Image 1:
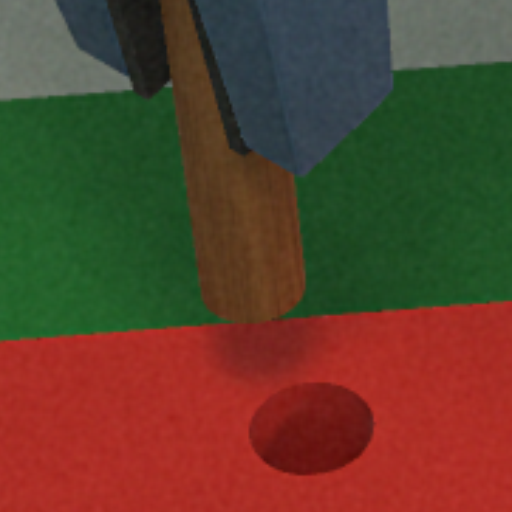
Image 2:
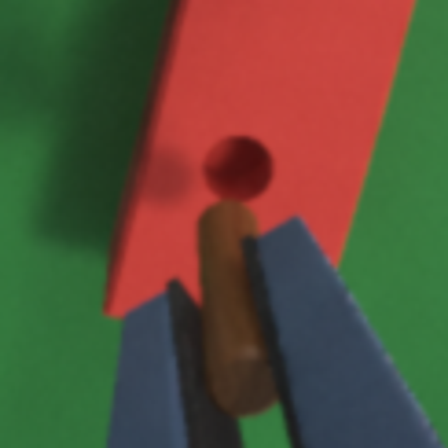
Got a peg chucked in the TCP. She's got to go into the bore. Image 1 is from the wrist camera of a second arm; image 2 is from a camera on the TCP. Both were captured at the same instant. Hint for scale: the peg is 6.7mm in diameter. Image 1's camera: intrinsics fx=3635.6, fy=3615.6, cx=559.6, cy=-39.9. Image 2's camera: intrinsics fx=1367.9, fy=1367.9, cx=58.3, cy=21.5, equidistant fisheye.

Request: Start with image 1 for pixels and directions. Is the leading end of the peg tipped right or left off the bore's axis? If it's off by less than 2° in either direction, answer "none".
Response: none

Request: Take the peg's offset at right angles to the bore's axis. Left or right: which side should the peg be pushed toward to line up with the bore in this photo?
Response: right

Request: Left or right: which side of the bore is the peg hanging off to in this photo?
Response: left

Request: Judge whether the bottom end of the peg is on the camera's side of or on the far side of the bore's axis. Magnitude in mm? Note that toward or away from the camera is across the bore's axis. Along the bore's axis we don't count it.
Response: 1.3 mm to the far side

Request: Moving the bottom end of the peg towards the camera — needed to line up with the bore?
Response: yes

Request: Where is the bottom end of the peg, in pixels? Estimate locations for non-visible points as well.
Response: [254, 293]

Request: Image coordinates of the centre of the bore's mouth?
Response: [311, 428]

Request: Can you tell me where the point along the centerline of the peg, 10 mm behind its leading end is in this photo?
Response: [240, 180]

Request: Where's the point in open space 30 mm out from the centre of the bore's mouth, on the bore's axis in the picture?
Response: [273, 92]

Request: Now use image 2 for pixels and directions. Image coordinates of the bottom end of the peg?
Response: [227, 226]

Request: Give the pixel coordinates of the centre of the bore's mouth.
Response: [238, 169]

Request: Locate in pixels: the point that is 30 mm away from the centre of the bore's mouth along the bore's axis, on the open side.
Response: [254, 274]

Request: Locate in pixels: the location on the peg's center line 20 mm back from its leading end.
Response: [236, 306]

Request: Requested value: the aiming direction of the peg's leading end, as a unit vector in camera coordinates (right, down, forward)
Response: [0.07, -0.23, 0.97]

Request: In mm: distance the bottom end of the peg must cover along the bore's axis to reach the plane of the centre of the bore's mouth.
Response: 11.8 mm

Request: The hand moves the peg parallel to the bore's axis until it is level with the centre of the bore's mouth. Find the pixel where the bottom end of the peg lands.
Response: [222, 188]

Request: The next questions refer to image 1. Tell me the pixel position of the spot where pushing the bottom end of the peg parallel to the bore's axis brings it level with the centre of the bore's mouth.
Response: [269, 418]

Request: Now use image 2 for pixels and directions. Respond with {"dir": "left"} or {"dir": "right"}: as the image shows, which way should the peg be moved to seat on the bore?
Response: {"dir": "right"}

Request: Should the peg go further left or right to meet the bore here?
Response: right
